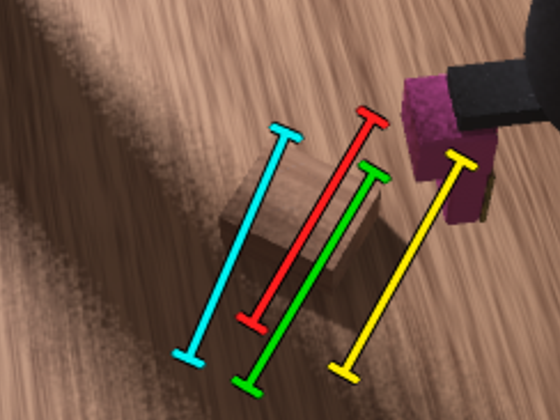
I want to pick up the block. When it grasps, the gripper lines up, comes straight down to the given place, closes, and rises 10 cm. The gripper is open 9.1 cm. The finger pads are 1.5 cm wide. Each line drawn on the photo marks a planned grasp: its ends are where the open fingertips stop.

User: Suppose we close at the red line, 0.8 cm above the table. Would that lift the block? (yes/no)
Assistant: yes
